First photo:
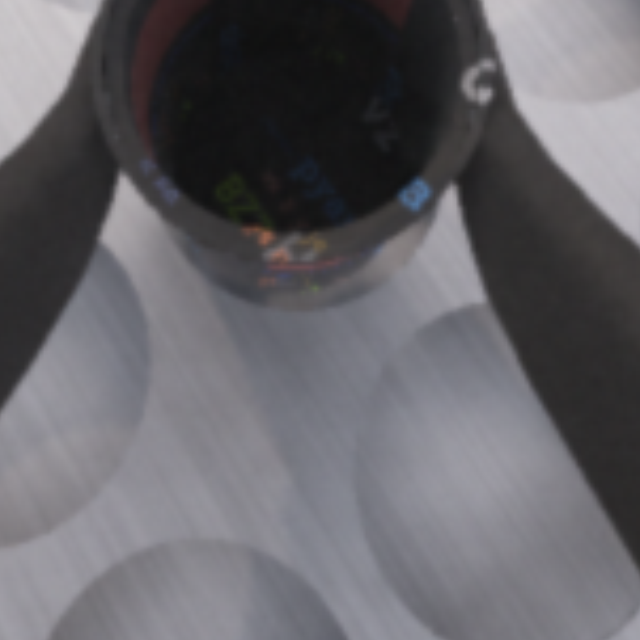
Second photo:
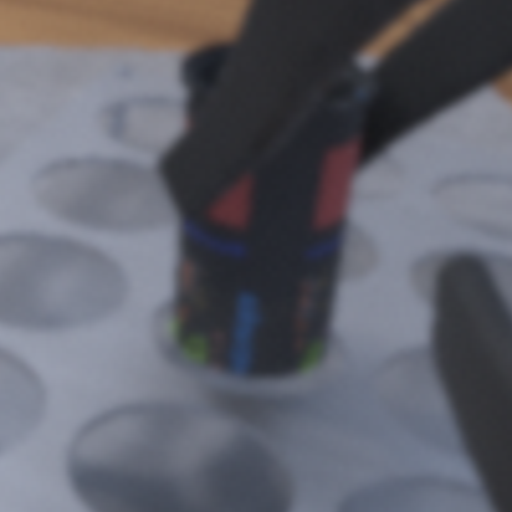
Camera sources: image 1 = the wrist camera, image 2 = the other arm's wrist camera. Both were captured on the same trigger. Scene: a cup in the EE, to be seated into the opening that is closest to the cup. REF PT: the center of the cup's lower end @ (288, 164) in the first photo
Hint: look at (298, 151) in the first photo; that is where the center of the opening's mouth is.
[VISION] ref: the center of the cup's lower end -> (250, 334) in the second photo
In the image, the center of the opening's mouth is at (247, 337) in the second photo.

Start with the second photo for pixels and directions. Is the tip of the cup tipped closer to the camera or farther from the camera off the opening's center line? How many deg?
0 degrees
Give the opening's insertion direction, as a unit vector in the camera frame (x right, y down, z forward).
[-0.12, 0.94, 0.31]
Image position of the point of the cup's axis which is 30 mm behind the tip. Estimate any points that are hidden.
(265, 191)
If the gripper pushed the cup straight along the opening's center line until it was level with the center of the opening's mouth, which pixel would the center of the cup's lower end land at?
(248, 344)
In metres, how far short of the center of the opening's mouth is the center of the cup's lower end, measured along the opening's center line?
0.0023 m
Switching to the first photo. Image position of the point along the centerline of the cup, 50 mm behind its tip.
(291, 61)
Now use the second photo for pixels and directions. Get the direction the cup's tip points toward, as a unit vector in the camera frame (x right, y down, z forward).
[-0.07, 0.95, 0.30]
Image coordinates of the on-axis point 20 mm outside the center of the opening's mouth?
(262, 246)
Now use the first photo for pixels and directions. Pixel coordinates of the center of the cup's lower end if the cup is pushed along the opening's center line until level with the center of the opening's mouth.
(287, 167)
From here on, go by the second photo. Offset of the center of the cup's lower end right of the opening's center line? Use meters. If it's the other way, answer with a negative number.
+0.0004
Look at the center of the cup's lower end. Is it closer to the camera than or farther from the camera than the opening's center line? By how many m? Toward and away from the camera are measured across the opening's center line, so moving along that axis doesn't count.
Closer, 0.0023 m
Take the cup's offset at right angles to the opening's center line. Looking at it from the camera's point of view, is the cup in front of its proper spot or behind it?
front
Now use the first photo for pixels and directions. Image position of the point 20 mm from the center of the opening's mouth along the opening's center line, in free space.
(306, 124)
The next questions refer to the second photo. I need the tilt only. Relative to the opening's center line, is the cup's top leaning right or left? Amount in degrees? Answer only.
Left, 3 degrees
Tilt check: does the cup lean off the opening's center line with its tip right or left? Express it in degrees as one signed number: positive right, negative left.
+3
